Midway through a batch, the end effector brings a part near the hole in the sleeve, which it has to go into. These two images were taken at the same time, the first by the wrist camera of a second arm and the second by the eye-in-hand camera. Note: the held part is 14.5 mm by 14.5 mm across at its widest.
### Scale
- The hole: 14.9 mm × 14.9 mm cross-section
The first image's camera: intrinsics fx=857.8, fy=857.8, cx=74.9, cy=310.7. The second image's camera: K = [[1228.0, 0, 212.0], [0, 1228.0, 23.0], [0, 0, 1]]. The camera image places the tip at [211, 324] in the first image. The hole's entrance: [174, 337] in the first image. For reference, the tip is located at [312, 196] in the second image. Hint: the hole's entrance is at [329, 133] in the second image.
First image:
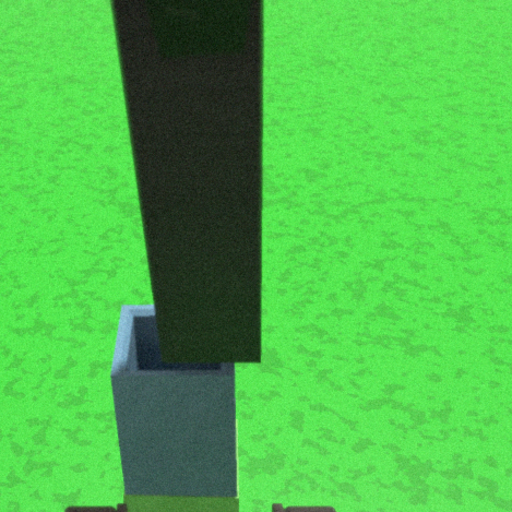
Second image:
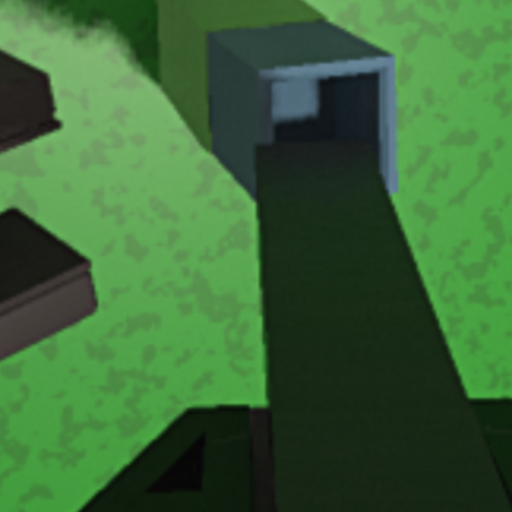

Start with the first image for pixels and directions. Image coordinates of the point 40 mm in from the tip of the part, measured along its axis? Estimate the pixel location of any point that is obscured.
[198, 113]
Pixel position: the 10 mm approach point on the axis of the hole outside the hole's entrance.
[171, 286]
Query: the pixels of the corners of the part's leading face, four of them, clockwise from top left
[166, 289], [259, 287], [261, 362], [162, 363]
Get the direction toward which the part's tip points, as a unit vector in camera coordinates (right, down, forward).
[0.16, 0.63, 0.76]
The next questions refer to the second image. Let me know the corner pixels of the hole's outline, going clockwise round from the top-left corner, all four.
[273, 84], [380, 72], [383, 180], [277, 194]
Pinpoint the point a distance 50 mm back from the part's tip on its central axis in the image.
[349, 382]
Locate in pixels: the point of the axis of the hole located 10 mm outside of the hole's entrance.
[356, 154]
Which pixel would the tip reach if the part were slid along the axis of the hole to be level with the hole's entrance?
[297, 182]
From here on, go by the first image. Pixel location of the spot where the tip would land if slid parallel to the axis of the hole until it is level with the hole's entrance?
[212, 355]
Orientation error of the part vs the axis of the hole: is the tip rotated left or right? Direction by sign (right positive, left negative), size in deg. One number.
+1
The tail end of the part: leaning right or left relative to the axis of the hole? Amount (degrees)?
Left, 1°
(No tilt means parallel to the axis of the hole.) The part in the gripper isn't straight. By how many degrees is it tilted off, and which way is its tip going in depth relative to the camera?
15°, tip away from the camera
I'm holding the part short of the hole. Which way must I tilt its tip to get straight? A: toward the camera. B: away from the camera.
A
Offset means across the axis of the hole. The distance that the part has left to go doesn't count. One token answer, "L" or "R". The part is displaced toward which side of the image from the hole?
R
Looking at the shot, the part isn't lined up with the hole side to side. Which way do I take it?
Left
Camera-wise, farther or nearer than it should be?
Nearer
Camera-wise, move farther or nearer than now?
Farther
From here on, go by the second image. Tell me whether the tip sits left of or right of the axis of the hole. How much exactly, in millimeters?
Left, 4 mm
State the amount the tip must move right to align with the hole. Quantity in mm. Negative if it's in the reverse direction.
+4
